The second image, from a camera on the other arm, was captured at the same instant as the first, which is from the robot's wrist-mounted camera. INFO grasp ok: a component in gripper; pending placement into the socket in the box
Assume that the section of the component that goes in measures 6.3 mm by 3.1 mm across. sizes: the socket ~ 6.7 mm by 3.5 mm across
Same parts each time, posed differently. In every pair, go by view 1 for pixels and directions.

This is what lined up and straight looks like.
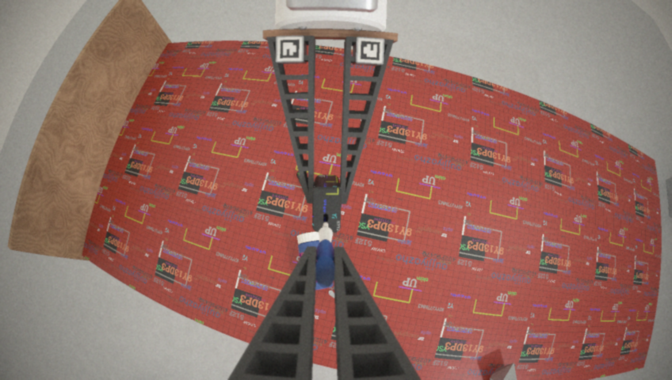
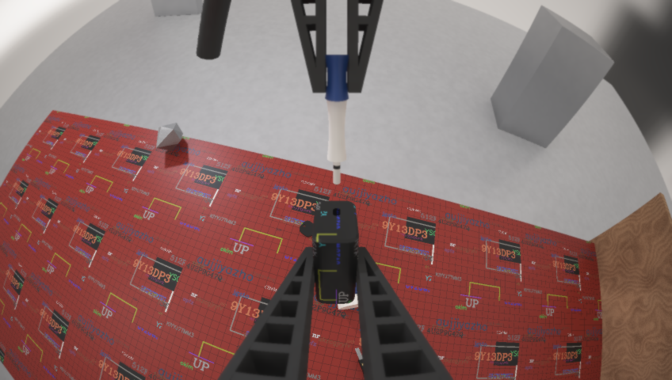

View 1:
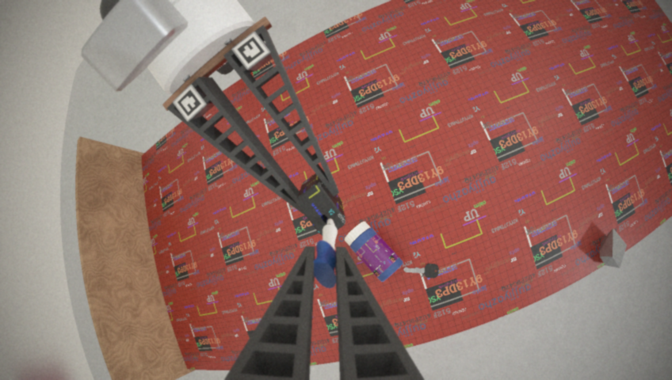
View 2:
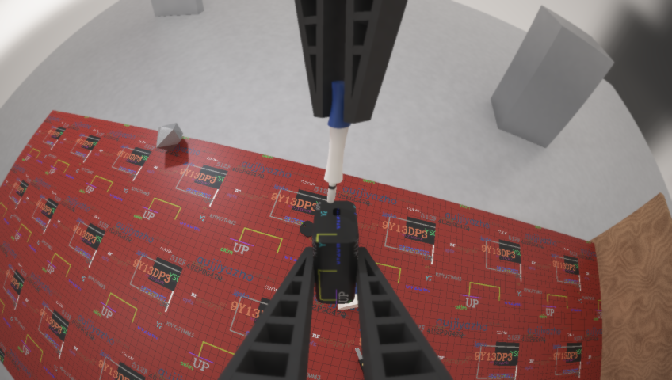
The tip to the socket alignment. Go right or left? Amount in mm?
Left, 3.8 mm
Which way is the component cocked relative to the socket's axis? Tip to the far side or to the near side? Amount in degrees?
Near side, 4 degrees
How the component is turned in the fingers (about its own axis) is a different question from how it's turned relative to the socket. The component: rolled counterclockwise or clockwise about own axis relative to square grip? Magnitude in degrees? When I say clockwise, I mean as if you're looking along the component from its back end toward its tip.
Counterclockwise, 24 degrees
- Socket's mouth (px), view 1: (325, 218)

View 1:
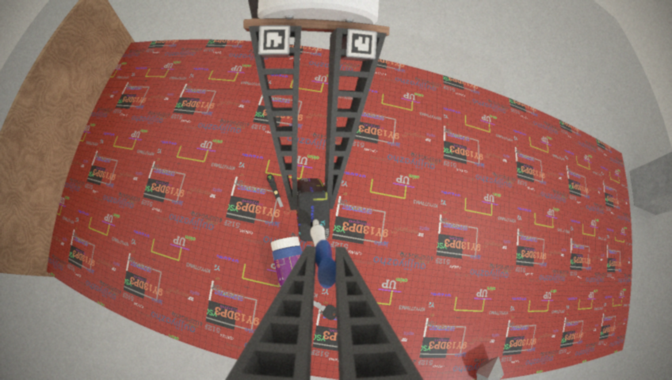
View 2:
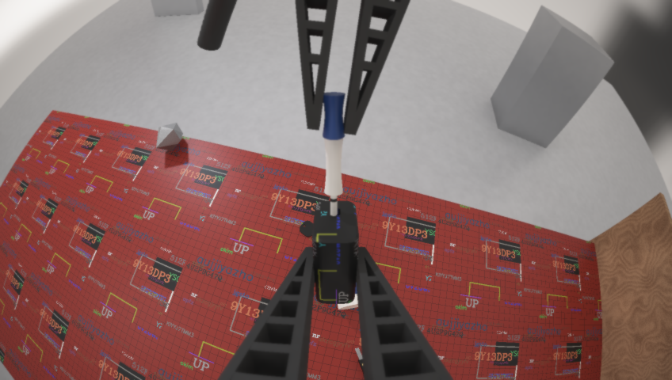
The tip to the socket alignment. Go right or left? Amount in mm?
Left, 1.6 mm
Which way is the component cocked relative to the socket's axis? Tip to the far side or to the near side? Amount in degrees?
Near side, 3 degrees
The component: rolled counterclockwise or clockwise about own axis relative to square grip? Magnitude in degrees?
0 degrees
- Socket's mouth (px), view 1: (313, 225)

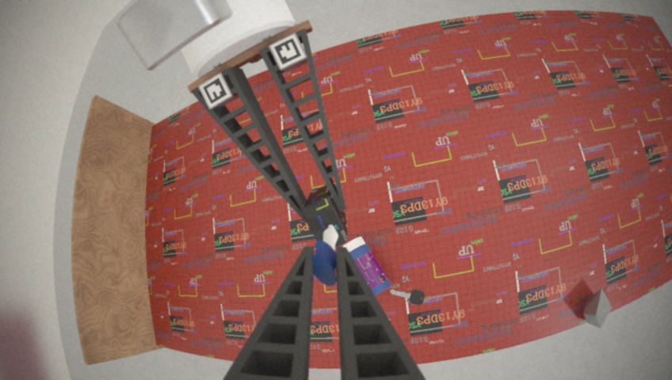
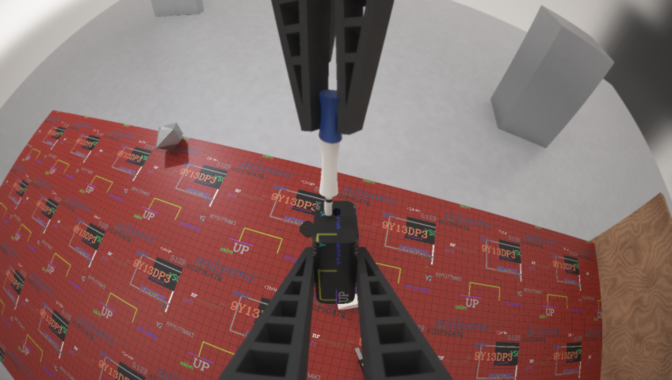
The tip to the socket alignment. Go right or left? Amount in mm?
Left, 2.4 mm
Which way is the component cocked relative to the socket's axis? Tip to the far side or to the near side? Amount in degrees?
Far side, 1 degree
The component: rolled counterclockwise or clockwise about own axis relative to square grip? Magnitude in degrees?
Counterclockwise, 32 degrees
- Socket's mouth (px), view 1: (327, 233)
